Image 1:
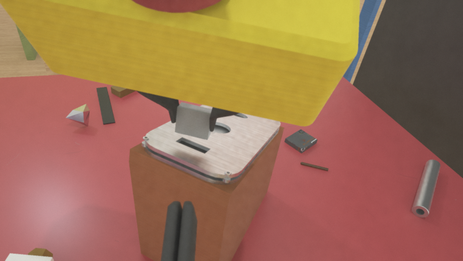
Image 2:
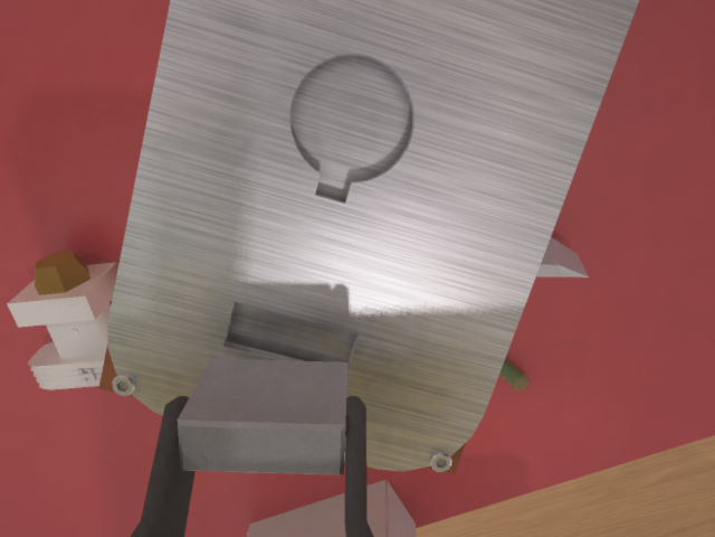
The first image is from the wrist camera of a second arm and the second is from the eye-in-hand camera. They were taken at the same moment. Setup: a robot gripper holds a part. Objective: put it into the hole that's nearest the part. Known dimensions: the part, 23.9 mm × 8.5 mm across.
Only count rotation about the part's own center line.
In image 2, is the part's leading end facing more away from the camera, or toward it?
away
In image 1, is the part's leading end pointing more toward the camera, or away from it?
away
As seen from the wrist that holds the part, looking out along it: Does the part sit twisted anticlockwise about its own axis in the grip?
no
